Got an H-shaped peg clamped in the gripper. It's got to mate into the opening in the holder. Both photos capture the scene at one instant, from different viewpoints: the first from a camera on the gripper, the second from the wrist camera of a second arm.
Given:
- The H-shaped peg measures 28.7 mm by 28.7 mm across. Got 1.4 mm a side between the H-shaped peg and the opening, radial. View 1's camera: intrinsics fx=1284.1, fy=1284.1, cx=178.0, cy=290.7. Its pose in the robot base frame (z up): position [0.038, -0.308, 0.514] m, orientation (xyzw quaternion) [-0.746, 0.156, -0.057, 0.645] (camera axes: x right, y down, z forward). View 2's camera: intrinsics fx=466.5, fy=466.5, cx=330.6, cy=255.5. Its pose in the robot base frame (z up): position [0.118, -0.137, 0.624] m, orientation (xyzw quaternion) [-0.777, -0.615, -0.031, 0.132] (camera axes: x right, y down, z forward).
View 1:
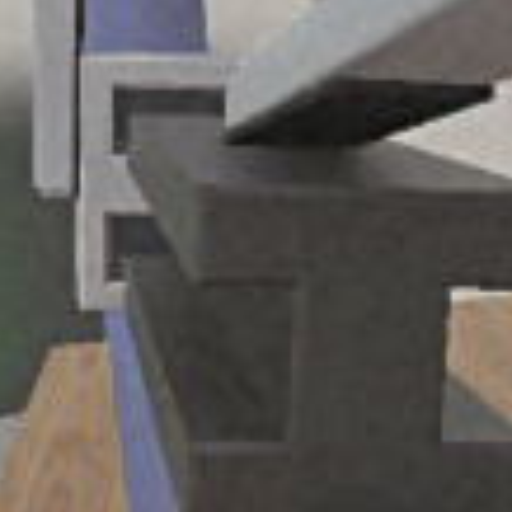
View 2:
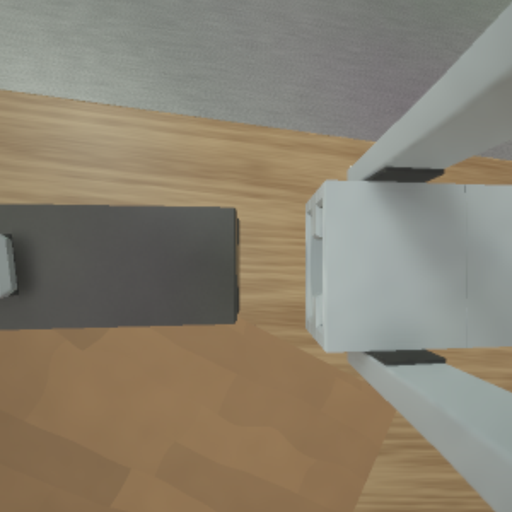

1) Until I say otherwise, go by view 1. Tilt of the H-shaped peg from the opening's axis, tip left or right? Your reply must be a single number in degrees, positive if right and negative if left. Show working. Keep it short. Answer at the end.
Tip at (223, 214)
50 mm back along its center line: (284, 278)
If it were straight, that would be at (282, 279)
The difference has a component of 1.8 px right
At about 9.08 px/mm, that's 1.8 / 9.08 = 0.2 mm
Its back end leans asin(0.2 / 50) = 0° that way
So: 0
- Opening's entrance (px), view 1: (208, 189)
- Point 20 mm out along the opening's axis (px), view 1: (224, 205)
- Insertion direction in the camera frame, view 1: [-0.09, -0.20, 0.98]
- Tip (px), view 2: (238, 265)
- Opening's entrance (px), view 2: (313, 266)
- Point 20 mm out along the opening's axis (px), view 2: (240, 266)
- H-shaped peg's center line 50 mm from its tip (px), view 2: (40, 266)
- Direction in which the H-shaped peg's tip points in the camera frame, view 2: [0.99, 0.00, 0.17]
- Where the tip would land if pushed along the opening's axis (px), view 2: (313, 265)
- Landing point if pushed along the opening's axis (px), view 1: (207, 196)
